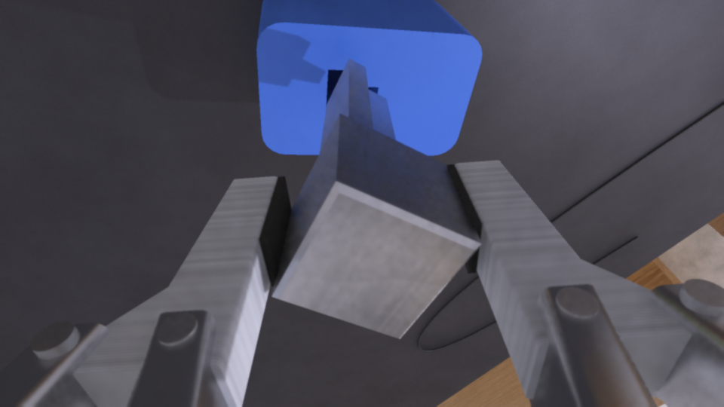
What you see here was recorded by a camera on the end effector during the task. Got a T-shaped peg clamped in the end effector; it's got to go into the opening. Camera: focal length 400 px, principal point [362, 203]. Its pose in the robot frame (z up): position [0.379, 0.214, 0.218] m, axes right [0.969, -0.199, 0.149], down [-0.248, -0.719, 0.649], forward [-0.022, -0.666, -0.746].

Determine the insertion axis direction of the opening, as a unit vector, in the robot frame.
[0.00, 0.00, -1.00]

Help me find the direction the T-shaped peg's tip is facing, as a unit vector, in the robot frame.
[0.09, -0.16, -0.98]

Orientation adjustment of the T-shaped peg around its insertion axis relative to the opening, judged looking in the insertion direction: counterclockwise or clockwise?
counterclockwise

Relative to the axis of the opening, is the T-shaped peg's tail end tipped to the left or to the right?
Left

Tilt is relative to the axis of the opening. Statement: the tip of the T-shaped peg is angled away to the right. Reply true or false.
true

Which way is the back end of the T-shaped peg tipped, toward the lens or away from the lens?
Toward the lens

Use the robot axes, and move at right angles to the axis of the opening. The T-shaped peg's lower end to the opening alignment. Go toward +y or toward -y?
-y

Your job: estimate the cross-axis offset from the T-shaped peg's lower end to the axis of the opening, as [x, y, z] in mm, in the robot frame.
[-2.6, -8.9, 0.0]

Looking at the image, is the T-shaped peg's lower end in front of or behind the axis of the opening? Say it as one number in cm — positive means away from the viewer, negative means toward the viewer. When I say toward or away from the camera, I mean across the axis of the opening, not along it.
-0.9

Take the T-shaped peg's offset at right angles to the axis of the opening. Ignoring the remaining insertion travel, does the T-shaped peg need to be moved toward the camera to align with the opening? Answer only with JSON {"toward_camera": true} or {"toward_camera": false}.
{"toward_camera": false}
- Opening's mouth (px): [352, 95]
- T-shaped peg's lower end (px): [360, 93]
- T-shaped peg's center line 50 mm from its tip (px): [364, 156]
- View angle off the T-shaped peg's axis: 18 deg
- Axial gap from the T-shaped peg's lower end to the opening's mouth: 1.8 cm
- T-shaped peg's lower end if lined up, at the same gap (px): [358, 117]
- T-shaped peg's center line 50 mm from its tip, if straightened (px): [388, 177]
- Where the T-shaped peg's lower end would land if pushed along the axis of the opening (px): [353, 73]
